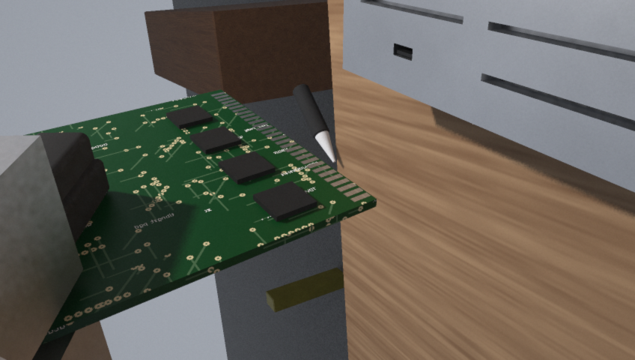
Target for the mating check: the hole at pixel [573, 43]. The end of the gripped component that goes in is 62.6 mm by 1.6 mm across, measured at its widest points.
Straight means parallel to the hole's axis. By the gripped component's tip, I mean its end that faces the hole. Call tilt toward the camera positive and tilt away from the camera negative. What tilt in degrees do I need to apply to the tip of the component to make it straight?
+4°
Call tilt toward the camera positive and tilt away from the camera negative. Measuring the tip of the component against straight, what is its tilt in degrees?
-4°
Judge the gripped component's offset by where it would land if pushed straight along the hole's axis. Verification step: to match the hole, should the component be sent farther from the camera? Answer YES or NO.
NO
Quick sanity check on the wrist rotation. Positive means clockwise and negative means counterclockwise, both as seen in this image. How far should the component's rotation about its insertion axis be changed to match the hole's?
-4°
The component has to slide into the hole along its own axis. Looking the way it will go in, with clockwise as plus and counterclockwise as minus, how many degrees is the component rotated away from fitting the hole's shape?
+4°
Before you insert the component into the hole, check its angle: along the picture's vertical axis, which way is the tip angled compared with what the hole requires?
Up
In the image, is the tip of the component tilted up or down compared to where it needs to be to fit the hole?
up
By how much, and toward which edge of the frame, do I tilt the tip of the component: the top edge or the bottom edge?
4° toward the bottom edge
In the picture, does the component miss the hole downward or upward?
It misses downward in the picture.
